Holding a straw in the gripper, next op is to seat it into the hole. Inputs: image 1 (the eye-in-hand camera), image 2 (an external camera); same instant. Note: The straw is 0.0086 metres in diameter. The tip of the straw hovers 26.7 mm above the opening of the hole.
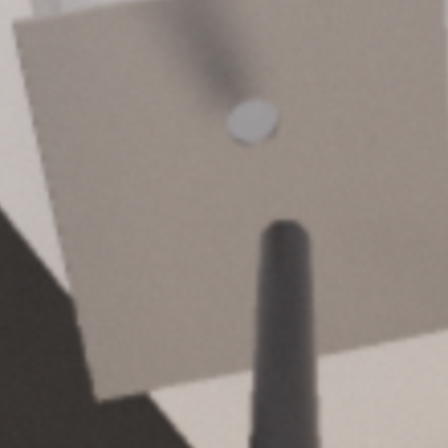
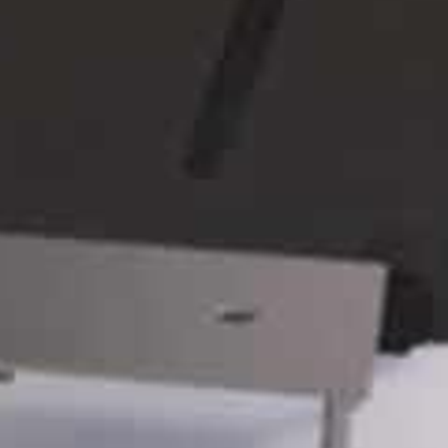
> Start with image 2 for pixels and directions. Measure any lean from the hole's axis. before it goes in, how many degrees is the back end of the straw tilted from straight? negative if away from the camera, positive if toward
-8°
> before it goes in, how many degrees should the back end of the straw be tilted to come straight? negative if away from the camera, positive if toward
+8°
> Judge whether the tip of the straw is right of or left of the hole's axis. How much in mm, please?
left, 7.8 mm
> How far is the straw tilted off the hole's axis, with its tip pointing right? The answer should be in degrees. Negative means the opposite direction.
-16
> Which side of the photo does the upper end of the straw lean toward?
The right.
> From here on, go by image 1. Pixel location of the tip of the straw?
[285, 244]
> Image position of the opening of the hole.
[253, 123]
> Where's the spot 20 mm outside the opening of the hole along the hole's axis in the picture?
[274, 182]
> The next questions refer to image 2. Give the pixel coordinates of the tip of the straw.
[201, 174]
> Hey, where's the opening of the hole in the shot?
[235, 313]
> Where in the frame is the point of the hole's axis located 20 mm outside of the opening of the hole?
[241, 213]
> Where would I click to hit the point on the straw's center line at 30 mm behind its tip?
[255, 20]
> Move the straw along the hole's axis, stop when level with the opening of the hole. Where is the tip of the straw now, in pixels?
[194, 309]
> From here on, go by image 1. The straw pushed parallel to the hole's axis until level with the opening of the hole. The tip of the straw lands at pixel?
[256, 161]
